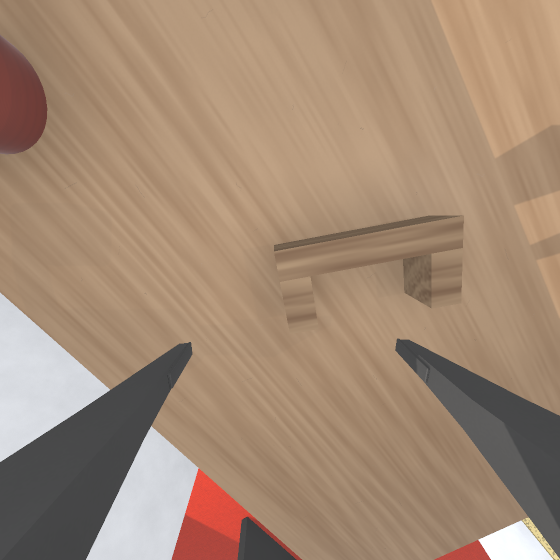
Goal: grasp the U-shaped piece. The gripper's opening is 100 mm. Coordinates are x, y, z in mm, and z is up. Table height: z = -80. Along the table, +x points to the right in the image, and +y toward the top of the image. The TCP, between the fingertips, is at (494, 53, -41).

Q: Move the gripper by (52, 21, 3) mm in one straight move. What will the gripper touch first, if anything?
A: Nothing

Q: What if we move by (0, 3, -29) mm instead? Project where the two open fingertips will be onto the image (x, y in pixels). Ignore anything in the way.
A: (208, 316) and (371, 313)

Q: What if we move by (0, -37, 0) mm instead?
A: (199, 409) and (386, 405)
